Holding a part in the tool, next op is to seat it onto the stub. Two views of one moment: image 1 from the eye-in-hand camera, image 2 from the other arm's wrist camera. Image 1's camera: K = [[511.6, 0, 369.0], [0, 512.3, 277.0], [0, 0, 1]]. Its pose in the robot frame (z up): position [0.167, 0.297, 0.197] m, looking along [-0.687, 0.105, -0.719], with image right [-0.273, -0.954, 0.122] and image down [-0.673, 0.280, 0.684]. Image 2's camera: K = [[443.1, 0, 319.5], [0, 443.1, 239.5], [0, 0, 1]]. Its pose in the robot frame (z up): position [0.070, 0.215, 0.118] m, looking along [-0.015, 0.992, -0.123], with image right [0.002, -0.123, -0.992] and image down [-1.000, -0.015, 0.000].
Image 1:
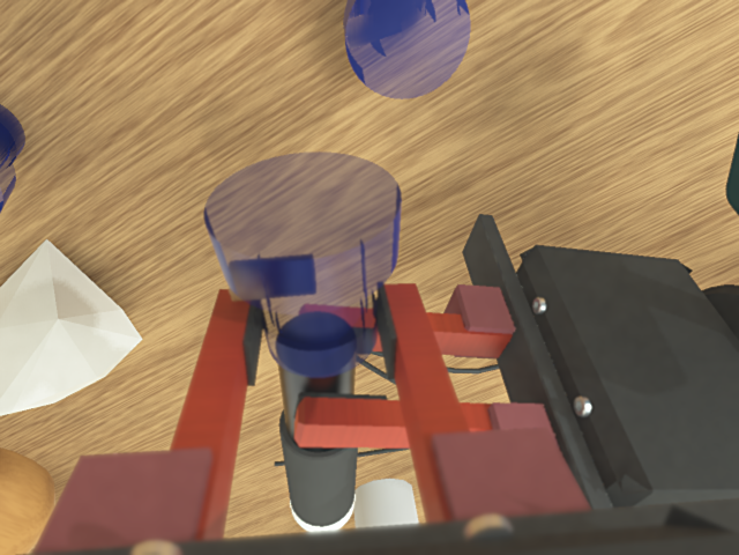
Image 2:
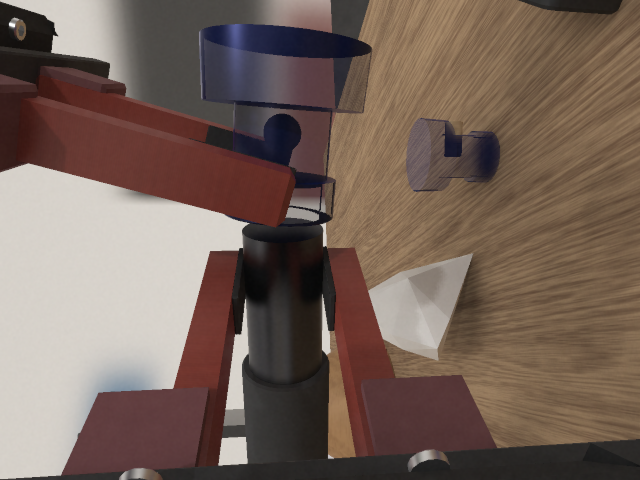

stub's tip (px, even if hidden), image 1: (316, 341)
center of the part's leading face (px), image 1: (322, 334)
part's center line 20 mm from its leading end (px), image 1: (314, 271)
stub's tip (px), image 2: (282, 229)
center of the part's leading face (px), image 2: (278, 214)
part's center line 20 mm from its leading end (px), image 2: (282, 130)
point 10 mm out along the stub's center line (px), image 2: (282, 190)
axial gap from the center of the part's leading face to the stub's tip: 0.004 m
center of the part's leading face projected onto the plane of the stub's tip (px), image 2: (278, 231)
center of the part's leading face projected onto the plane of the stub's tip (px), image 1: (323, 345)

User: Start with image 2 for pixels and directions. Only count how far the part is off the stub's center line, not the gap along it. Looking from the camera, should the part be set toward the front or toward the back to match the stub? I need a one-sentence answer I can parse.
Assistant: It should be set toward the back.

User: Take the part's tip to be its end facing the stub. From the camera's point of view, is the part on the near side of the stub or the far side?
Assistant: The near side.

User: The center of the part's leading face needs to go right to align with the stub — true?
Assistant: yes

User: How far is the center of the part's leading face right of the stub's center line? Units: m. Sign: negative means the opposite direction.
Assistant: -0.001

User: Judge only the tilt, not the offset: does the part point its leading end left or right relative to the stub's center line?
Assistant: left

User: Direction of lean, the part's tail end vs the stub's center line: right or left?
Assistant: right

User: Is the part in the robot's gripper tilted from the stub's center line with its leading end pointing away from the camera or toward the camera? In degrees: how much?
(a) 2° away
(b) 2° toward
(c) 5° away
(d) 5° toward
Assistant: d

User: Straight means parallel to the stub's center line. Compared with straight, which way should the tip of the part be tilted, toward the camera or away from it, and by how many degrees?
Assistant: Away from the camera, 5°
